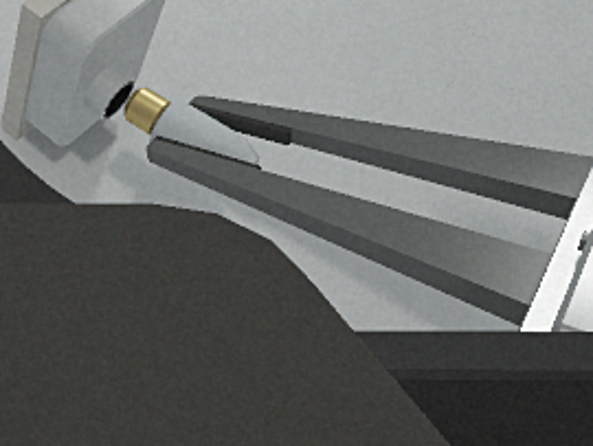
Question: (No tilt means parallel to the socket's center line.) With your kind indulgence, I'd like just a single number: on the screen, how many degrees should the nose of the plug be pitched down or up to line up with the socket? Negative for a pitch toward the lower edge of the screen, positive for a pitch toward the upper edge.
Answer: +5.4°
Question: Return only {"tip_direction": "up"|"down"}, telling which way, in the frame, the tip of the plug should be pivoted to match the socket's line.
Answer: {"tip_direction": "up"}
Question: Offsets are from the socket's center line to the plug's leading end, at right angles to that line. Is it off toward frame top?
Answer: Yes
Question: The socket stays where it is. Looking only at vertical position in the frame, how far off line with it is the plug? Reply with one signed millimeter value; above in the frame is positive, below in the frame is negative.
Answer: +2.6 mm
